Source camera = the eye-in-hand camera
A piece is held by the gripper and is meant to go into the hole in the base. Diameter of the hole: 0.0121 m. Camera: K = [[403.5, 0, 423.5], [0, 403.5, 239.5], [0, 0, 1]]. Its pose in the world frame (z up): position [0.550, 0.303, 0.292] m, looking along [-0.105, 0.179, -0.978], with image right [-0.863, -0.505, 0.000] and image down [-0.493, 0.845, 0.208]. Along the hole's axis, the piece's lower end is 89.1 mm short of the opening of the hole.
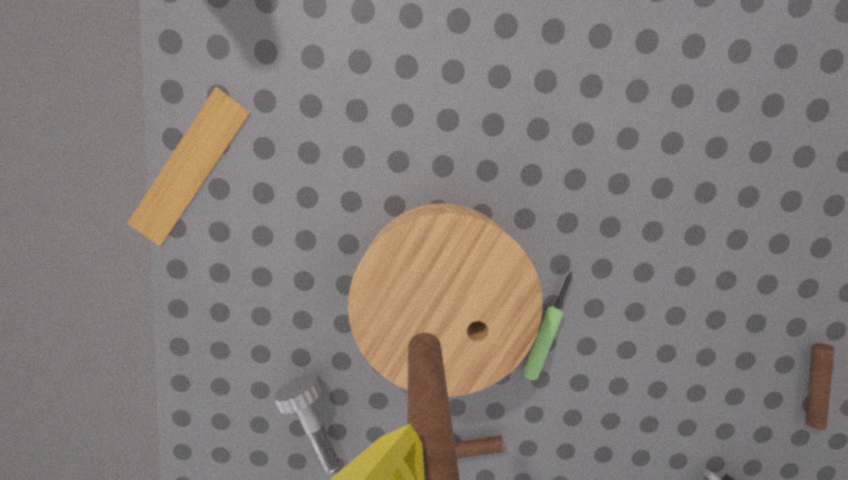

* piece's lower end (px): [424, 347]
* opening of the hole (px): [477, 331]
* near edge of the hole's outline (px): [475, 321]
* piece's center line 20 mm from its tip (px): [427, 387]
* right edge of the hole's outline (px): [488, 329]
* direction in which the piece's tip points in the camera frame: [-0.03, -0.27, 0.96]
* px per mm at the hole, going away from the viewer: 1.7
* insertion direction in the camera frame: [0.00, -0.21, 0.98]
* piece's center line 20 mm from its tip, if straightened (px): [424, 383]
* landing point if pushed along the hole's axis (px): [424, 268]

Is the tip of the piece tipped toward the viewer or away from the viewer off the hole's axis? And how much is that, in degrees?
4 deg toward

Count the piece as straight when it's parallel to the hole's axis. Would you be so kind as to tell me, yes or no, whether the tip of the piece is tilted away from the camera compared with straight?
No

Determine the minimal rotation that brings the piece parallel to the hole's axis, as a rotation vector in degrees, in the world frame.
[2, 4, 0]

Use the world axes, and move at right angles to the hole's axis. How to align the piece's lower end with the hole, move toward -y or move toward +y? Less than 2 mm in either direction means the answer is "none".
+y

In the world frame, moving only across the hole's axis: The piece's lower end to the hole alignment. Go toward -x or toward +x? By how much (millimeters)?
43.1 mm -x

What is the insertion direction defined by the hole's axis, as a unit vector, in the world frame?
[0.00, 0.00, -1.00]

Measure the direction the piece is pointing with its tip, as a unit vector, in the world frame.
[0.06, -0.04, -1.00]

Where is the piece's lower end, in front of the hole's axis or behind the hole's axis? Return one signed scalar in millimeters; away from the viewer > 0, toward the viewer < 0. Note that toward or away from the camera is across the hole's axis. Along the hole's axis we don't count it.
-40.5
